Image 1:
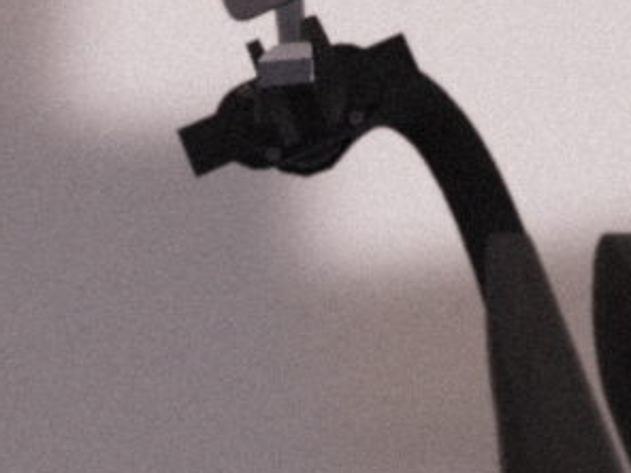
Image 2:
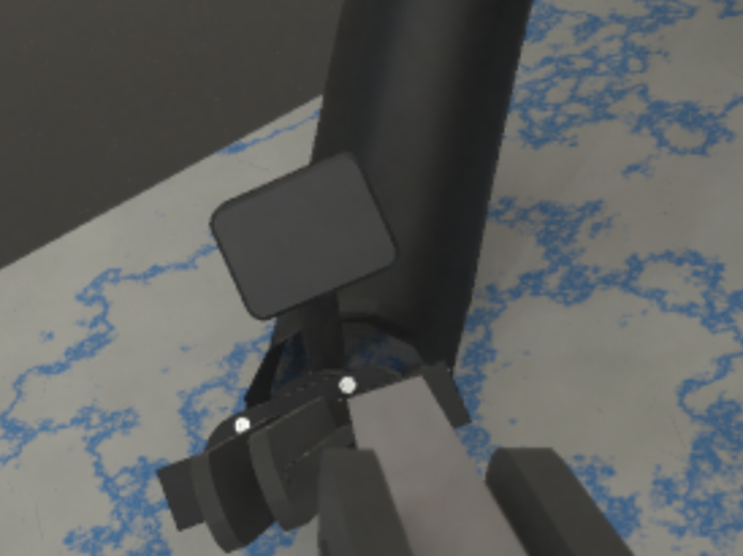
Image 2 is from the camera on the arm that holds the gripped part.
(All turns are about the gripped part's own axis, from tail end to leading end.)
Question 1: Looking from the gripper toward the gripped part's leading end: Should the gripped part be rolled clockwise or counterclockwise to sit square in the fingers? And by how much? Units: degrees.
clockwise, 18°
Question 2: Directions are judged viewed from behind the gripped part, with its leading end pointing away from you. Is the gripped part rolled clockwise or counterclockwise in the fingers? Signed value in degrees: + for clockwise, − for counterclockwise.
-18
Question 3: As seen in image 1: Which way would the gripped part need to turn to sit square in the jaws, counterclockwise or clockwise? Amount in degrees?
counterclockwise, 18°
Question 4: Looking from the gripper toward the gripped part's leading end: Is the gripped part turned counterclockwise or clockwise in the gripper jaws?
counterclockwise
